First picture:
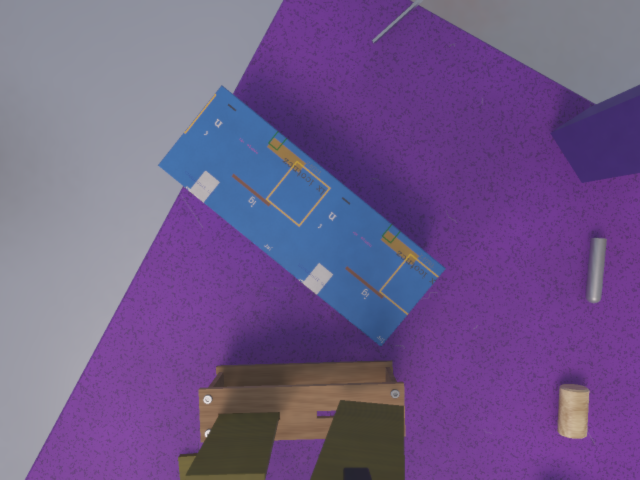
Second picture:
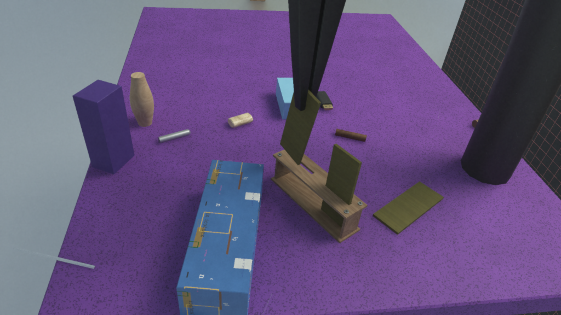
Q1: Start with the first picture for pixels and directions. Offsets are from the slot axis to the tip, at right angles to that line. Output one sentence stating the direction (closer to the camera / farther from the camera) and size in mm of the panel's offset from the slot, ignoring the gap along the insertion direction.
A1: The panel is 7.2 mm closer to the camera.
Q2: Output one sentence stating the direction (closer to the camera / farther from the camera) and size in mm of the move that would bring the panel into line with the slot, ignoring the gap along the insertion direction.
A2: Move it 7.2 mm farther from the camera.
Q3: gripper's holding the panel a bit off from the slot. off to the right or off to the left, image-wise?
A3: to the right
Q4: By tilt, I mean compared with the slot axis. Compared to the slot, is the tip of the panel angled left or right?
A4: Right.
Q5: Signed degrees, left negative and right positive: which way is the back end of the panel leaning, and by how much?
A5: -11°
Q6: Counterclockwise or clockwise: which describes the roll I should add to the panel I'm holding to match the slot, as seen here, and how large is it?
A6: Counterclockwise, 2°.
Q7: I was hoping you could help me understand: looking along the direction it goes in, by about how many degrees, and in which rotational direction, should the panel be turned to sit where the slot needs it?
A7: 2° counterclockwise
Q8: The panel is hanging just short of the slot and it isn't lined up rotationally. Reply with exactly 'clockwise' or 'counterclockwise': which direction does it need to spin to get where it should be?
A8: counterclockwise
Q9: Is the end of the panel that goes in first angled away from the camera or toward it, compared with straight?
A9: away
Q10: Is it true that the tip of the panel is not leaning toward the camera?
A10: Yes
